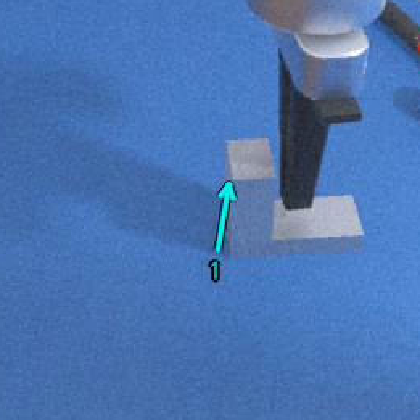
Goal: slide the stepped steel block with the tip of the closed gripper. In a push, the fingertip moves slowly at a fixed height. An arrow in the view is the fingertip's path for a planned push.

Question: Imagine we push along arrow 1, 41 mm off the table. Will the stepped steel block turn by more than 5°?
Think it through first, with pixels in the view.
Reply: The push goes from [218, 249] to [229, 184].
In the view, it goes mostly up.
The center of mass is at [269, 207]. Projected to the push's height, it's at [270, 186].
The push's line passes left of the center of mass.
Pushing up, left of the center of mass, turns it clockwise.
Answer: Yes
